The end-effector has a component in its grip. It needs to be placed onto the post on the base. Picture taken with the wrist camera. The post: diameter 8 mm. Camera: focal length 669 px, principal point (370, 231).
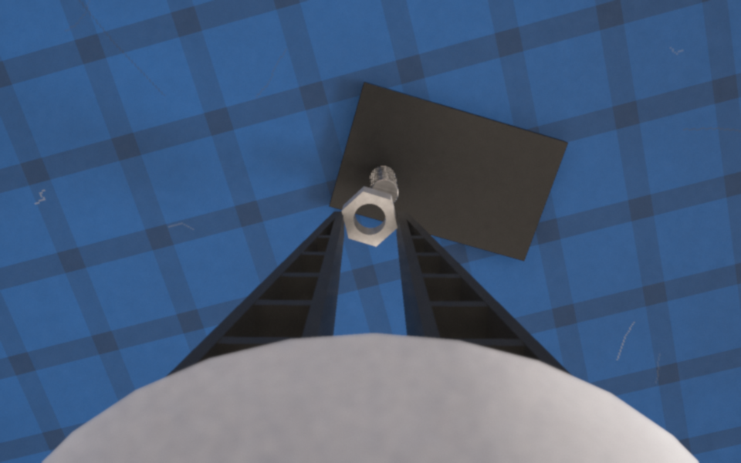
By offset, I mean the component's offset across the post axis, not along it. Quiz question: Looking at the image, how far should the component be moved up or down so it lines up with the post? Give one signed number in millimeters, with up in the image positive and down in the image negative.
+4 mm

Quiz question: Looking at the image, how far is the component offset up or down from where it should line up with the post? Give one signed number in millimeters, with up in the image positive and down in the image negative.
-4 mm

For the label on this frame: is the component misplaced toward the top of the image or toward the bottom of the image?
Bottom

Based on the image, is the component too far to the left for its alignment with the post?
Yes
